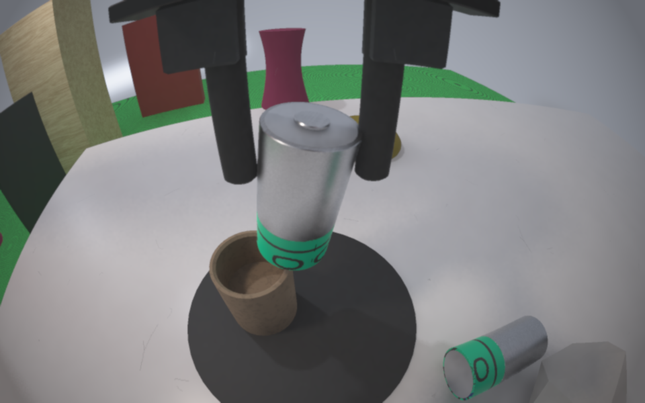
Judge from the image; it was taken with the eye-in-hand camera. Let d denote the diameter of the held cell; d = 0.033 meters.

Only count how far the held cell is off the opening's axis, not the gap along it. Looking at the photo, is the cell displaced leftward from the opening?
No
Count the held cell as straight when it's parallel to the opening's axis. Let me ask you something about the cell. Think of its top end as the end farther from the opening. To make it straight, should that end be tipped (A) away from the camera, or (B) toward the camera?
A
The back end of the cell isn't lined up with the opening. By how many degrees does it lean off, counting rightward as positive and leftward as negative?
+8°
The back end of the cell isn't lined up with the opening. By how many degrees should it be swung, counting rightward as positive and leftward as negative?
-8°
